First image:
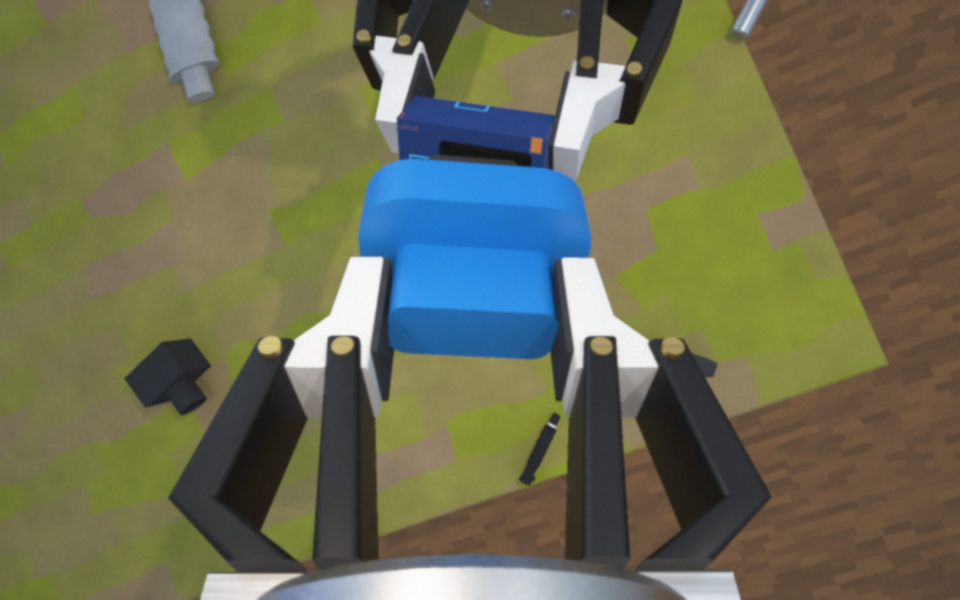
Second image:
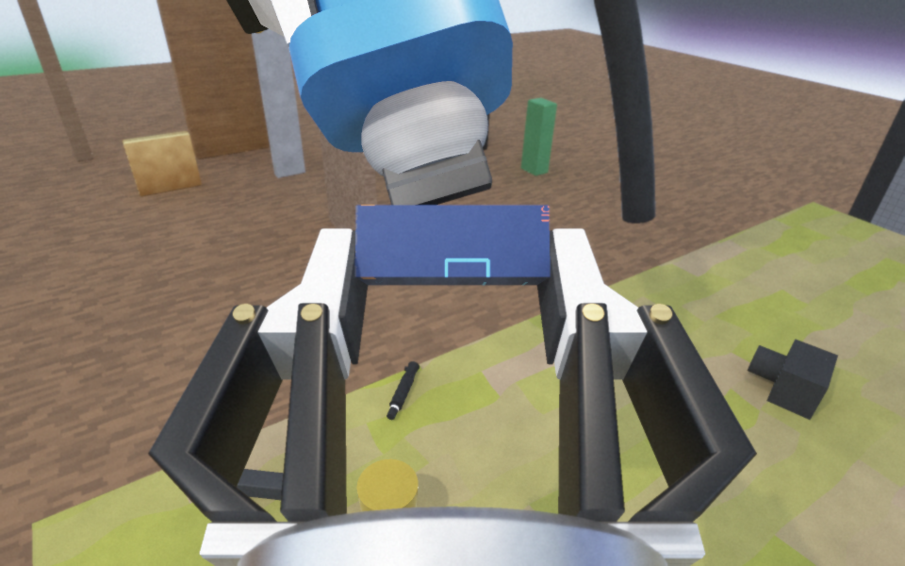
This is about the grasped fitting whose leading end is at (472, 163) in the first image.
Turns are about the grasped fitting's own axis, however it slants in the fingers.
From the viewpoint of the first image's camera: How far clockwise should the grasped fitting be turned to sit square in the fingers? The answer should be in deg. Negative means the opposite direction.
-4.6

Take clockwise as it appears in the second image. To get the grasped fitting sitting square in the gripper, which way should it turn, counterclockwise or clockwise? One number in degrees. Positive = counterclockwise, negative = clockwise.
-4.6
